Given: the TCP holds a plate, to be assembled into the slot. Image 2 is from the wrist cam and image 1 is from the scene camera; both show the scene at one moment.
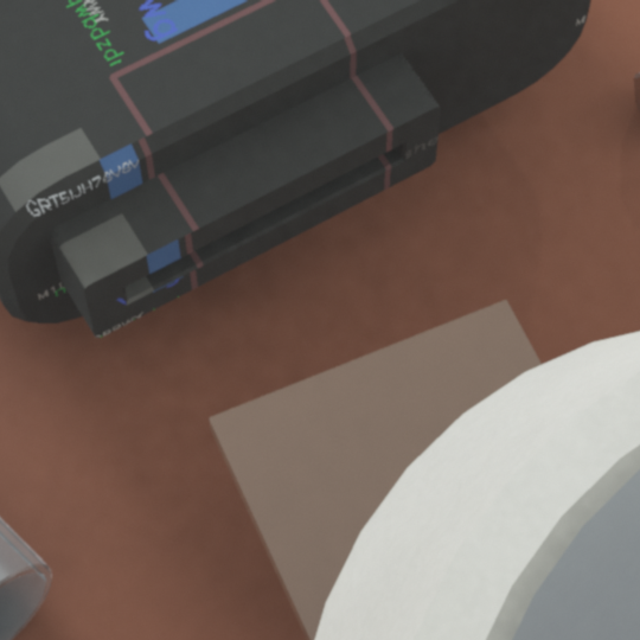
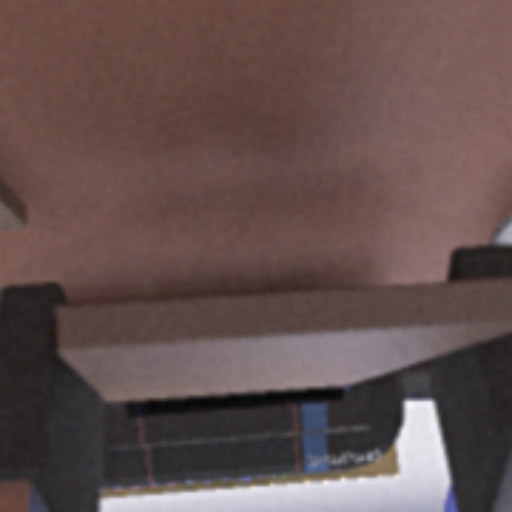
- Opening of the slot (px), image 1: (267, 222)
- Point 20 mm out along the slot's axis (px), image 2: (229, 384)
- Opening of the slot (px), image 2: (234, 397)
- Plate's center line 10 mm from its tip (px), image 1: (394, 433)
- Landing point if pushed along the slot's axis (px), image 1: (267, 223)
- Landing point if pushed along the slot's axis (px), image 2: (234, 396)
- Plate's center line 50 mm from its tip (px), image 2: (267, 348)
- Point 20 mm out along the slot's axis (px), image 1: (352, 351)
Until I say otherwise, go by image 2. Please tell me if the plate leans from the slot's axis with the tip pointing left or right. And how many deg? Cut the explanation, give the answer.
Left, 7°
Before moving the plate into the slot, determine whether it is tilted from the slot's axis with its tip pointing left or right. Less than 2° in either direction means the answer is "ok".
Left
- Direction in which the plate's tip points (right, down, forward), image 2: [-0.08, 0.16, 0.98]
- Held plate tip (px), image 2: (229, 382)
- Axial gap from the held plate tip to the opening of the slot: 21.8 mm
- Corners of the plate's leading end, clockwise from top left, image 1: (208, 416), (505, 298), (504, 312), (210, 429)
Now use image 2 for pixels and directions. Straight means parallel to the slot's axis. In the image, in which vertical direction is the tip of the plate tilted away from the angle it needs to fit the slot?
Up
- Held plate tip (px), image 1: (359, 363)
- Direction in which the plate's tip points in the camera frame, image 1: [-0.41, -0.82, 0.40]
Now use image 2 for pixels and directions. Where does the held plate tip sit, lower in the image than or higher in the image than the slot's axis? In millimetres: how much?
Higher, 0.2 mm
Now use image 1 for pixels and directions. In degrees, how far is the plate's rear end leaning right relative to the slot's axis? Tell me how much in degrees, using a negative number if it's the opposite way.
-6
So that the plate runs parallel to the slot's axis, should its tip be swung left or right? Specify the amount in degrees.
Left, 6°
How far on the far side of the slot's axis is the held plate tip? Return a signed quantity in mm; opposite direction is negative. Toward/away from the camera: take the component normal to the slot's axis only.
0.2
